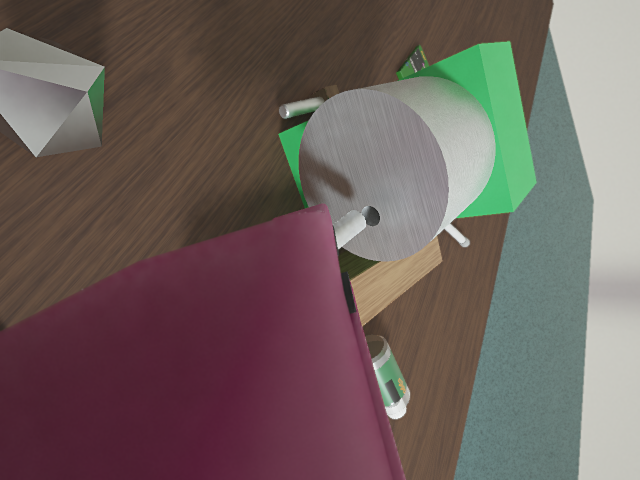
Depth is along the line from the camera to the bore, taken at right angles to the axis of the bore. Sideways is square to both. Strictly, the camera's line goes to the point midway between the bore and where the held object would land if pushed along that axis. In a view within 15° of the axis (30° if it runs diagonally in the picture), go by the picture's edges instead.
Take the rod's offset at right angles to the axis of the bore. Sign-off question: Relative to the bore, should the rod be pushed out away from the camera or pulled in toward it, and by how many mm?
Out away from the camera, 1.4 mm
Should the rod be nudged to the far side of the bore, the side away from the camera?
Yes
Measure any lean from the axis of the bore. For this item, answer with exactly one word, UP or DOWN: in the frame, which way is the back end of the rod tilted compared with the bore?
DOWN
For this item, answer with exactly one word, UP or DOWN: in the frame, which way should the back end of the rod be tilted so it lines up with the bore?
UP
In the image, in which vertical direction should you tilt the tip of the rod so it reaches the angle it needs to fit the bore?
Down
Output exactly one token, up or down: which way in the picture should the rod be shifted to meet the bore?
down
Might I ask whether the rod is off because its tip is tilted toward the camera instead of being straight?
Yes
